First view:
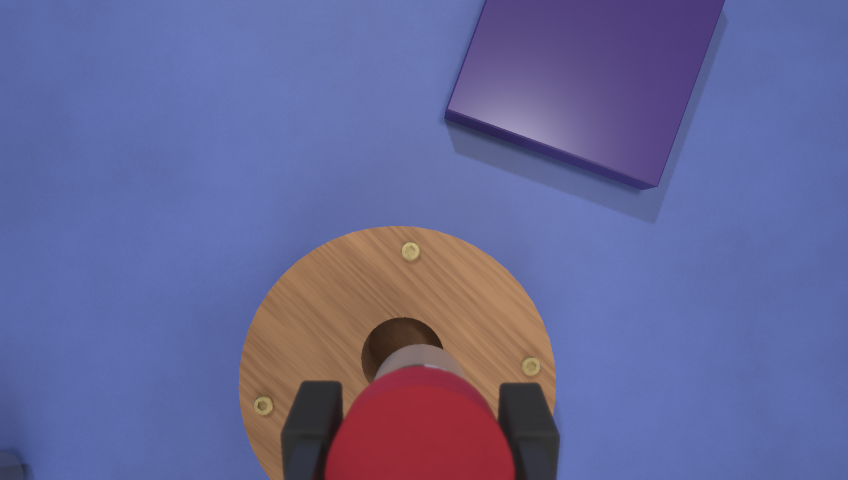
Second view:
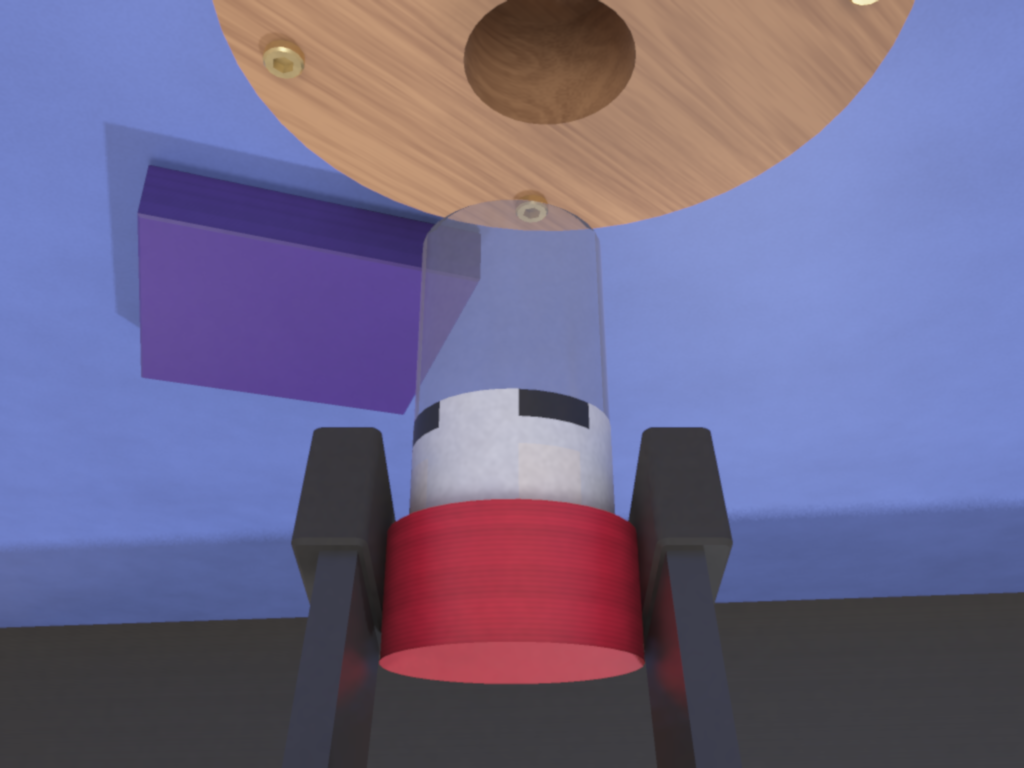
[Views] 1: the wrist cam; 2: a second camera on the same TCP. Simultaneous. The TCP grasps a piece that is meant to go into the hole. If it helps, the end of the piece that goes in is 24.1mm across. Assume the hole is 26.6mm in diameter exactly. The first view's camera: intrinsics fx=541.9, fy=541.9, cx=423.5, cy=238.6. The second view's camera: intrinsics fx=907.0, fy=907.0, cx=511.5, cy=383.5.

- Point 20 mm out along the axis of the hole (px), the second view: (552, 163)
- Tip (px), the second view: (512, 248)
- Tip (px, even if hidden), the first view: (420, 391)
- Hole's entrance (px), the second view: (549, 62)
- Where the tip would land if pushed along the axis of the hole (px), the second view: (510, 61)
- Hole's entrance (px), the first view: (402, 358)

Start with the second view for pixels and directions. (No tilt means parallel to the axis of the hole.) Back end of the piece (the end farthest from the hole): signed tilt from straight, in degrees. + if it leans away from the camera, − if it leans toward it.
2°

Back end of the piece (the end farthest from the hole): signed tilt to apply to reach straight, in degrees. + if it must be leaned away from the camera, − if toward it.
-2°
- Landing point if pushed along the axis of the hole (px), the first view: (421, 360)
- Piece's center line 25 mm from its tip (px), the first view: (420, 421)
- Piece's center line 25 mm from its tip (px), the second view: (512, 417)
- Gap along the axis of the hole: 35.3 mm

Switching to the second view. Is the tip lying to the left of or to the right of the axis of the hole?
Left

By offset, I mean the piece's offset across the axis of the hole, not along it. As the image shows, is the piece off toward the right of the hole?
No
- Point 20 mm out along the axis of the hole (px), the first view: (399, 374)
